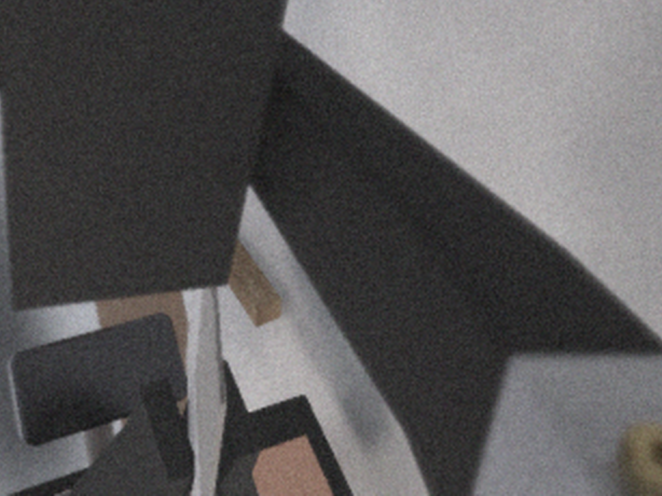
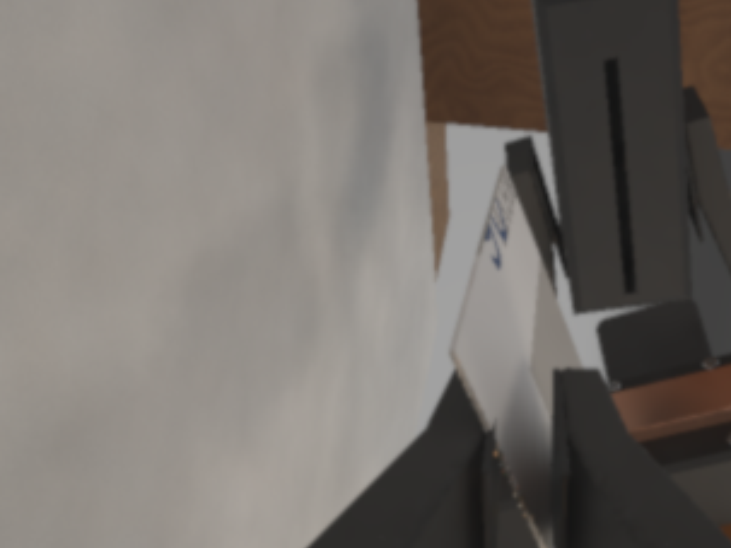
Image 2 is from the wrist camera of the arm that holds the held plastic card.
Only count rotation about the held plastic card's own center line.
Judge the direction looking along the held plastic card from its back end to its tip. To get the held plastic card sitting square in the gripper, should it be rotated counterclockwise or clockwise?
clockwise
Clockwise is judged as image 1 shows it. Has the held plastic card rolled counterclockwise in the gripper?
no
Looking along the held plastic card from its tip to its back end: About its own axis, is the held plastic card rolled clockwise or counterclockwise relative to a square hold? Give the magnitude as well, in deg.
clockwise, 21°
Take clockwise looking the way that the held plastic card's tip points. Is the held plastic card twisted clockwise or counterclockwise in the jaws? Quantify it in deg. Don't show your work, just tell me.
counterclockwise, 21°
